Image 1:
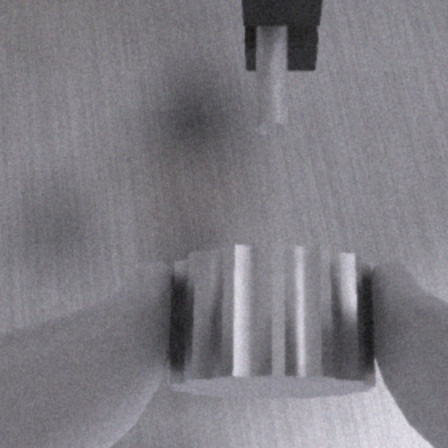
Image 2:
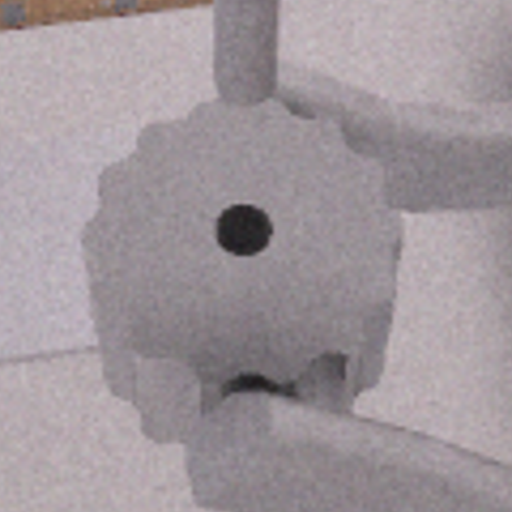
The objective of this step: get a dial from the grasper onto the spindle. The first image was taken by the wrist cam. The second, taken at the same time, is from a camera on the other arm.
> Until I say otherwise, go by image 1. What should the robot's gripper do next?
It's lined up and straight, so guide it straight on.
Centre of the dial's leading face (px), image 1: (271, 270)
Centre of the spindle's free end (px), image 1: (271, 129)
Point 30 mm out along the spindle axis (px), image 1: (271, 307)
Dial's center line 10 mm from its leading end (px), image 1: (271, 333)
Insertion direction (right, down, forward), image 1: [0.00, -0.94, 0.34]
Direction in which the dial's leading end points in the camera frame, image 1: [0.00, -0.94, 0.34]
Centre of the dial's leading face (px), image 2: (243, 229)
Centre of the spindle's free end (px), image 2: (245, 80)
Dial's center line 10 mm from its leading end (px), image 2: (242, 281)
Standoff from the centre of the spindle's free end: 24.1 mm
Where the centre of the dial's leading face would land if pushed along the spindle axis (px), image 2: (245, 80)
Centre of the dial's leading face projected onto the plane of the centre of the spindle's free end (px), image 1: (271, 129)
